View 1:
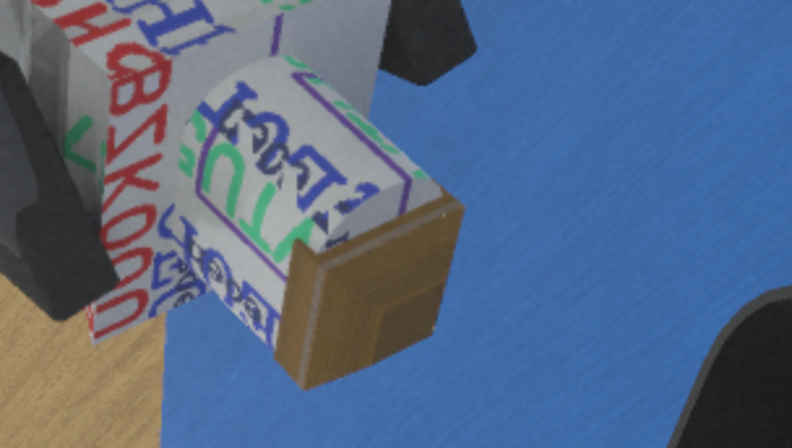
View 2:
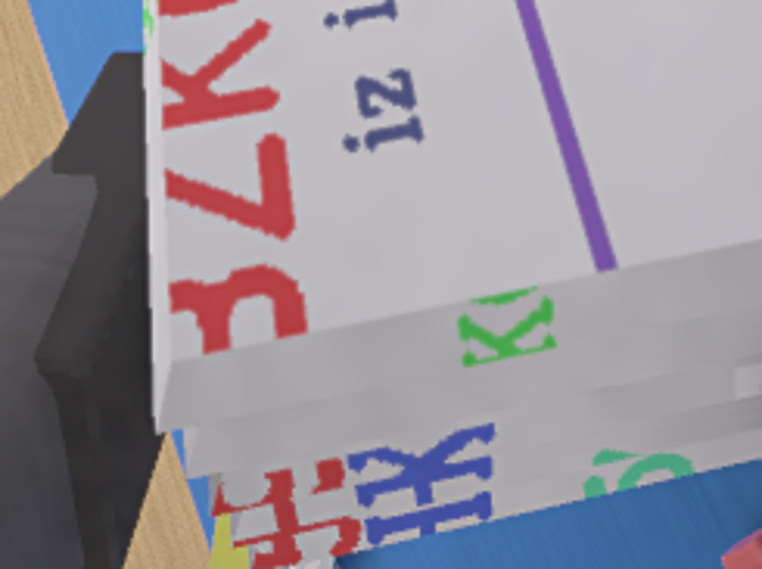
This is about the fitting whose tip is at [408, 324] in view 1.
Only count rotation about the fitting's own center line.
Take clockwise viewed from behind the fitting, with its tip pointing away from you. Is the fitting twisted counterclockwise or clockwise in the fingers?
Counterclockwise
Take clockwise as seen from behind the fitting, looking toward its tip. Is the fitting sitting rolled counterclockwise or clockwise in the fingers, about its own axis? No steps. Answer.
Counterclockwise
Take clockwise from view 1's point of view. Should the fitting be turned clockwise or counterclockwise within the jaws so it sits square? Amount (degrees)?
15° counterclockwise
